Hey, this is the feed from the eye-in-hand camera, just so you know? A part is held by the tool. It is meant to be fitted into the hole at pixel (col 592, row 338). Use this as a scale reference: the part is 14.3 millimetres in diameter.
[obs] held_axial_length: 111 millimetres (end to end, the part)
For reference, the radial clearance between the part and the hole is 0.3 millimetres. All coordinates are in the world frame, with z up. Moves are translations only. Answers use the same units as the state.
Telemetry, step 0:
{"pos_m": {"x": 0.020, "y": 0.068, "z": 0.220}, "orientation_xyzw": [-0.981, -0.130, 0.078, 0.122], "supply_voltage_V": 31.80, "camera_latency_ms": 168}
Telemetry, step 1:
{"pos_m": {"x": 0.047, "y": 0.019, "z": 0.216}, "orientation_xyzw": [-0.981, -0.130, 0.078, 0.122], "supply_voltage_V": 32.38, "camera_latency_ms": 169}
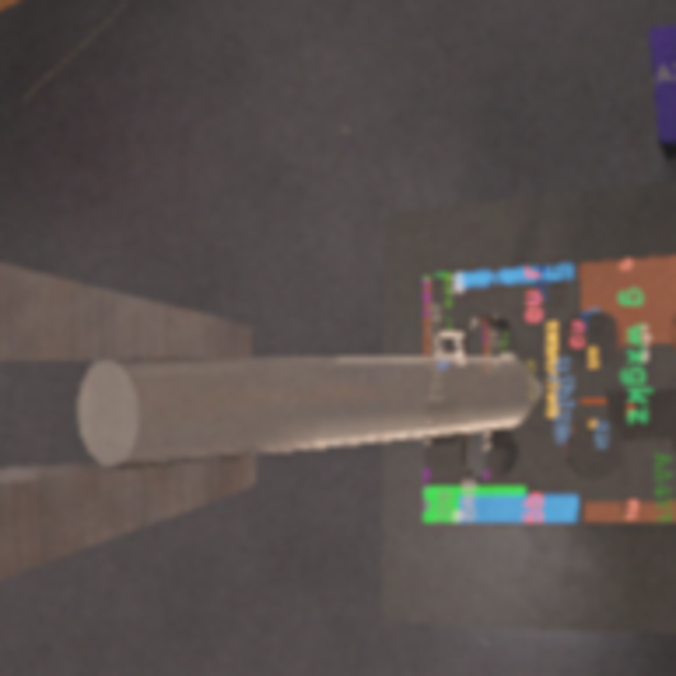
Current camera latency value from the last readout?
169 ms
